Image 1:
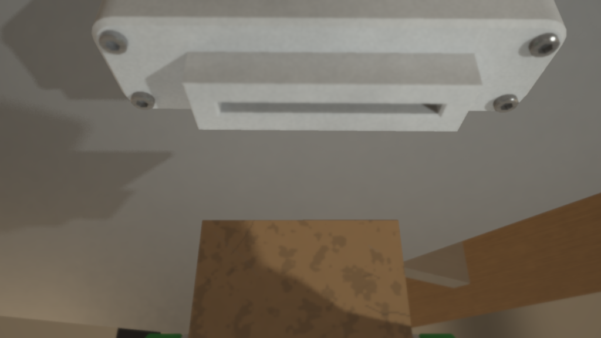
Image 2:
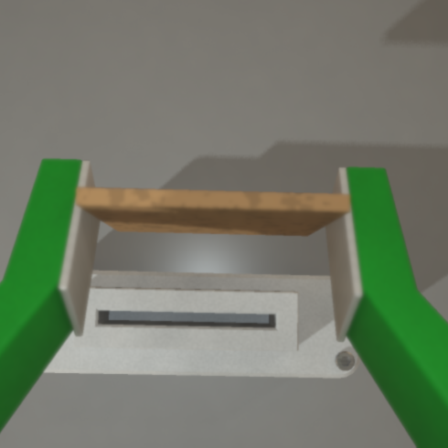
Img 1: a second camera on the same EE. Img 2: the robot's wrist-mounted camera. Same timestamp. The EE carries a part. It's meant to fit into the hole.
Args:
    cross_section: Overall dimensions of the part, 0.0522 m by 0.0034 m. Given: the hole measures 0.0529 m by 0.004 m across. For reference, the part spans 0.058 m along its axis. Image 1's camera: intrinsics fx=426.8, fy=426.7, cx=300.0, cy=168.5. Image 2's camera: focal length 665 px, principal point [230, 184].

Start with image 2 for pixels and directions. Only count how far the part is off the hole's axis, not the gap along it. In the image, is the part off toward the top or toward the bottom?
Top

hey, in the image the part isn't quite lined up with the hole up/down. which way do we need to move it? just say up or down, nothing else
down

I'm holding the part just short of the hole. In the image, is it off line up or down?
up

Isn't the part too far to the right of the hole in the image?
Yes

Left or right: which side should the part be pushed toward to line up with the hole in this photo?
left

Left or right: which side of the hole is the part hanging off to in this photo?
right
